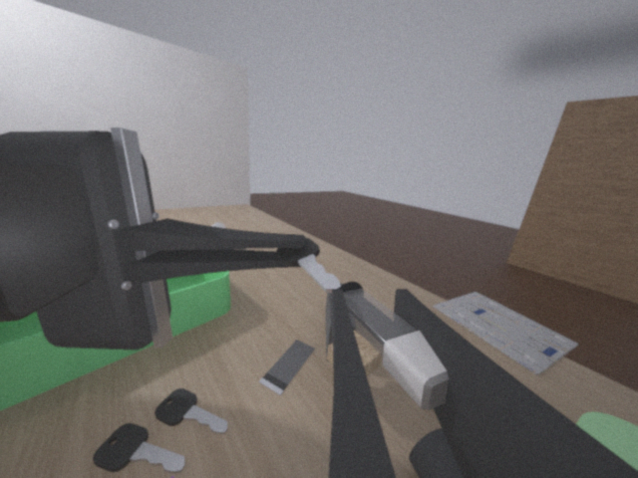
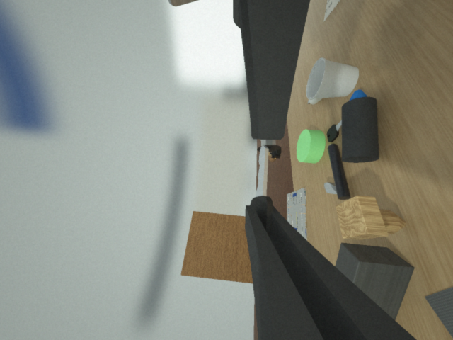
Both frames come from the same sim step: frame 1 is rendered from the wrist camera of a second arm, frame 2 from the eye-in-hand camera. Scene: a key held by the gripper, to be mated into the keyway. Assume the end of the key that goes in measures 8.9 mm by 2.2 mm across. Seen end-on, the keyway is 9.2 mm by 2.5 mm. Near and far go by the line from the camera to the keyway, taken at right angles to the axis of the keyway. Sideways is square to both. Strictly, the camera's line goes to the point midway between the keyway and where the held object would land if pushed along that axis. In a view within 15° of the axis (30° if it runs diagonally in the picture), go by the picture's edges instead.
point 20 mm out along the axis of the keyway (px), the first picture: (329, 279)
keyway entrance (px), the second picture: (268, 148)
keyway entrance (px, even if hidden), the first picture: (349, 297)

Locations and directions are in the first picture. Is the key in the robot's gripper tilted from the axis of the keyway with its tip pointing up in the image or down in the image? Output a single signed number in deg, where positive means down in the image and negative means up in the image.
1.1
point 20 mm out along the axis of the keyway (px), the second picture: (270, 178)
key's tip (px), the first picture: (338, 289)

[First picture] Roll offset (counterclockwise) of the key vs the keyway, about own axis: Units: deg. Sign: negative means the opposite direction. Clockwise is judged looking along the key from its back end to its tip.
-14.7
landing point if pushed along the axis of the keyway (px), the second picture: (263, 146)
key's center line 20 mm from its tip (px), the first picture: (316, 268)
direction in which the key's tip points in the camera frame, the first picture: [0.47, 0.34, -0.81]

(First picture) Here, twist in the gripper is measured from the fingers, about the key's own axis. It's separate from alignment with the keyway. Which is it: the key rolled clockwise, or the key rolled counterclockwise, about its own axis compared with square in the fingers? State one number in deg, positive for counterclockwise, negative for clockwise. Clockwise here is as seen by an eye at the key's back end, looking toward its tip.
-15.1
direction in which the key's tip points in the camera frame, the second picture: [0.12, -0.95, 0.30]
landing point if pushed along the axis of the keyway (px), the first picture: (338, 290)

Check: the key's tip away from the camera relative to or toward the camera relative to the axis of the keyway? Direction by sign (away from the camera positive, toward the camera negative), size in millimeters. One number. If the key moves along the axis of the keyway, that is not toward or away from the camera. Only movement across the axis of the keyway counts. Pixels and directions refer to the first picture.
-6.8

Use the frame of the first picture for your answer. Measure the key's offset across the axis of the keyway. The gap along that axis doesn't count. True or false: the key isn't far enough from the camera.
True
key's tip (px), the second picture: (263, 146)

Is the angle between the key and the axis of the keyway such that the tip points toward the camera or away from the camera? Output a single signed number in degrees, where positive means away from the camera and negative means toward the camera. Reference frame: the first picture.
9.9

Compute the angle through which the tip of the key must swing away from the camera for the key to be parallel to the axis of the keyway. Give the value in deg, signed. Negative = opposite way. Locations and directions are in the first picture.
-9.9

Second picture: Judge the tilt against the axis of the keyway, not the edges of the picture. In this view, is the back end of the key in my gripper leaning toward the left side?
Yes

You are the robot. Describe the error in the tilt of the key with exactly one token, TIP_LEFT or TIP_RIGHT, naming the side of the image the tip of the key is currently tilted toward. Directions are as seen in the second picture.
TIP_RIGHT
